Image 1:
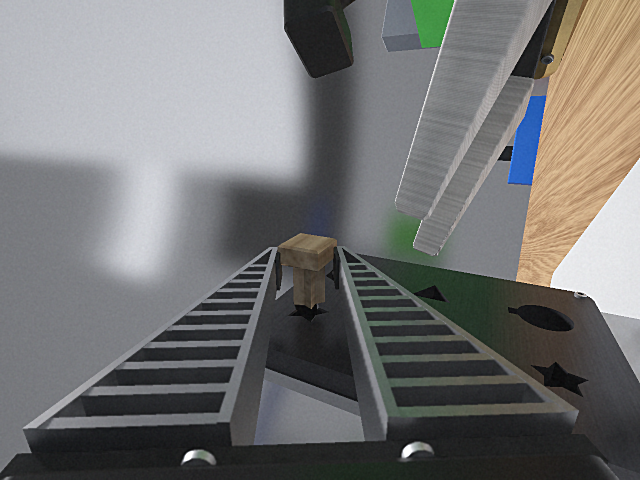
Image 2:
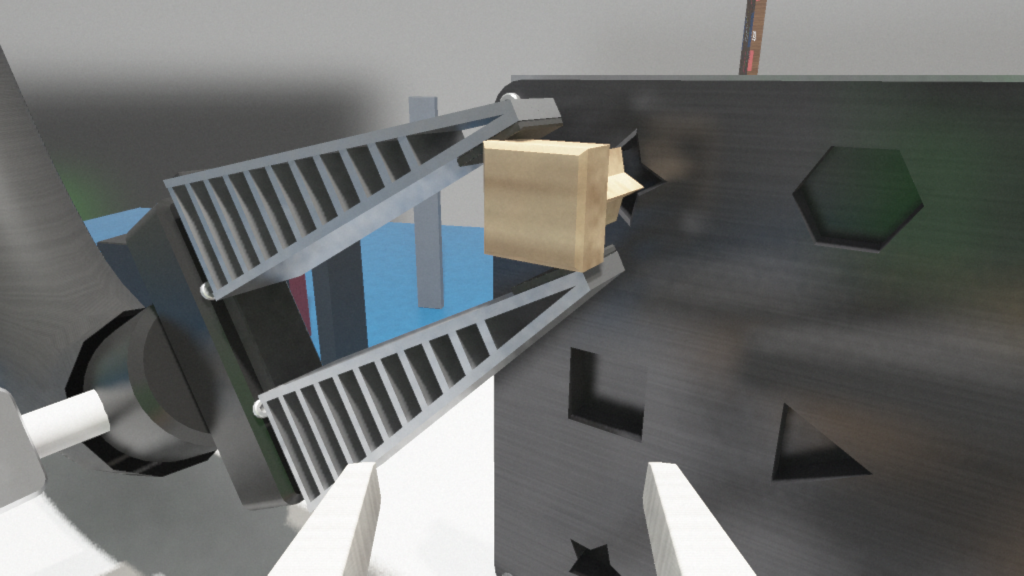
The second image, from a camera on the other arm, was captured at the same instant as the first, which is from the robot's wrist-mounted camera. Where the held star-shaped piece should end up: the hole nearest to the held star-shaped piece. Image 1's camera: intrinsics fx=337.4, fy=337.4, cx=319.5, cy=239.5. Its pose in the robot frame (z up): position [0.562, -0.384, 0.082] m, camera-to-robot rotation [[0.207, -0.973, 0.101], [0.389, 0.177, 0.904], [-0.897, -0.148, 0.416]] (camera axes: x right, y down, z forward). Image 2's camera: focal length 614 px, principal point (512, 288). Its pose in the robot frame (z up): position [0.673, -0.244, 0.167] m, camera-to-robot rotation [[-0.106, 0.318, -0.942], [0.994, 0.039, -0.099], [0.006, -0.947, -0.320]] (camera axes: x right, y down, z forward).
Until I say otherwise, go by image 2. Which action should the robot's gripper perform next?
It's lined up and straight, so guide it straight in.
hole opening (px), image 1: (307, 310)
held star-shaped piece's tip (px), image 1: (308, 300)
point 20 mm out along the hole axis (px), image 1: (307, 272)
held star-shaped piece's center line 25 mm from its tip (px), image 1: (308, 251)
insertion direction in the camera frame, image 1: [0.00, 0.94, 0.33]
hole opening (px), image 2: (618, 177)
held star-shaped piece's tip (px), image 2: (607, 183)
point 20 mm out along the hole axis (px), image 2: (572, 190)
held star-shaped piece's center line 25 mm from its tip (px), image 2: (543, 202)
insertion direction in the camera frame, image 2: [0.56, -0.26, 0.79]
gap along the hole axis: 5.3 mm
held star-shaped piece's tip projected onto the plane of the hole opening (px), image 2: (618, 180)
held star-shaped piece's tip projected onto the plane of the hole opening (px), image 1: (308, 310)

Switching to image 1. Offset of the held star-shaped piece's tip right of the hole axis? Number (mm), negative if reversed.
+0.5

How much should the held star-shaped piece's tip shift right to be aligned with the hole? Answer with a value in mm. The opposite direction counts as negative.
-0.5
